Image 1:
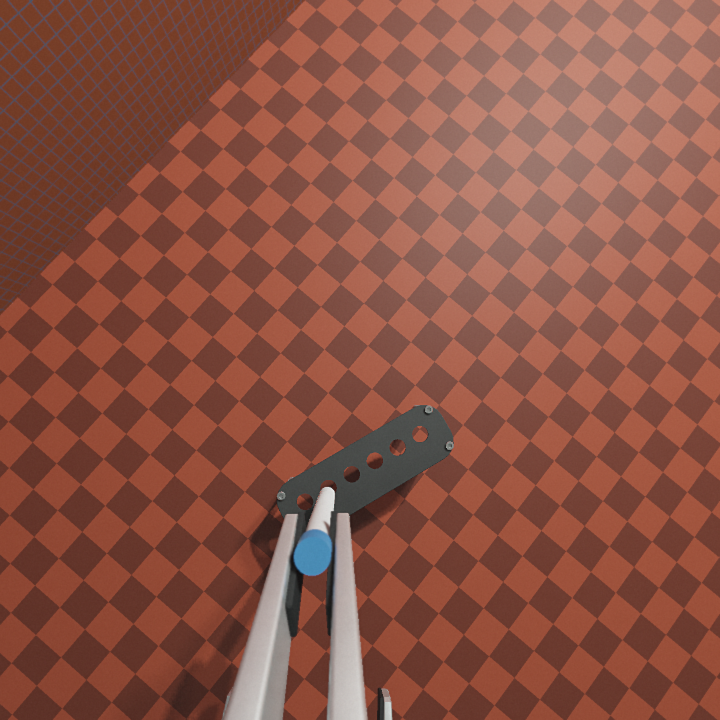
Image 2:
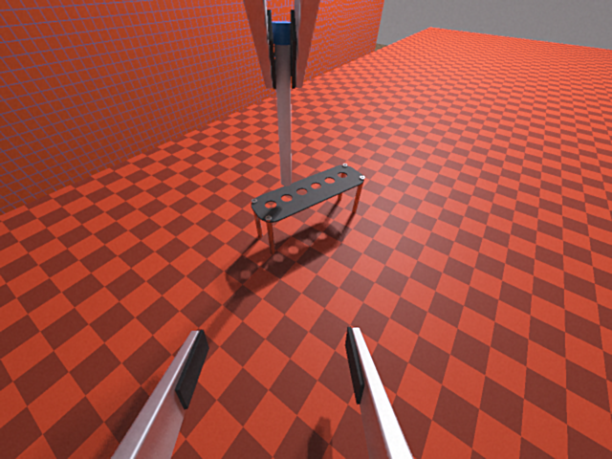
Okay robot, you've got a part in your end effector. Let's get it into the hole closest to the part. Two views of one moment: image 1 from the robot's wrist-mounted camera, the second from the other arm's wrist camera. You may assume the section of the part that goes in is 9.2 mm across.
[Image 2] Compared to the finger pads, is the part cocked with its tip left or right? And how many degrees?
left, 1°
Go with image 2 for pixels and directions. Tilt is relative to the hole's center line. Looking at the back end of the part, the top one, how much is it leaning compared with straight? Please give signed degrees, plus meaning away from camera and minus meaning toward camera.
+3°
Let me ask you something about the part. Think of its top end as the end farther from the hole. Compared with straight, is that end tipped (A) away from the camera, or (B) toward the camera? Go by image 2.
A
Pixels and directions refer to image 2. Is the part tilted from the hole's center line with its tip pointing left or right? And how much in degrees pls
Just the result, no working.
left, 1°
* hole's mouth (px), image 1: [328, 488]
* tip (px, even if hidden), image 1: [327, 495]
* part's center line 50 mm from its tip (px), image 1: [322, 516]
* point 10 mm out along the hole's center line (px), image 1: [327, 492]
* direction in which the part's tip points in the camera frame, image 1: [-0.05, 0.14, 0.99]
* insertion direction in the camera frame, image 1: [-0.04, 0.09, 1.00]
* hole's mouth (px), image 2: [286, 197]
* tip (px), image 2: [286, 183]
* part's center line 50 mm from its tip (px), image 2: [284, 120]
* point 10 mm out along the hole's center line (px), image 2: [286, 188]
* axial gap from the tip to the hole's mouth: 15 mm
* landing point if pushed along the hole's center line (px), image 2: [286, 197]
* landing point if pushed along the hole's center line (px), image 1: [328, 488]
